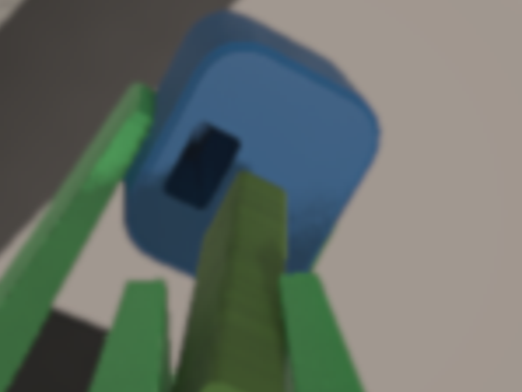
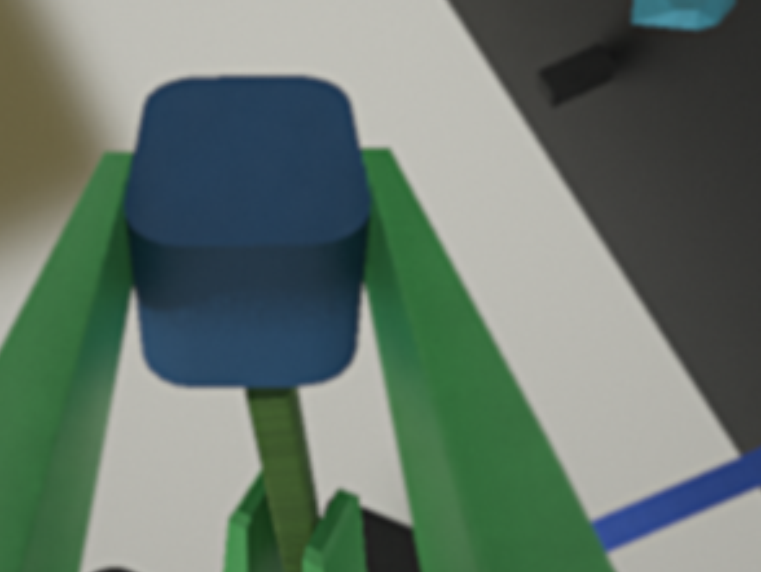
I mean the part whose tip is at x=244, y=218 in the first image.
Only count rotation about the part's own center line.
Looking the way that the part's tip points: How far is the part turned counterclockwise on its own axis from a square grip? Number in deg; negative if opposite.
-28
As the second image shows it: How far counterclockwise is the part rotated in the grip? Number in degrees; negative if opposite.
+28
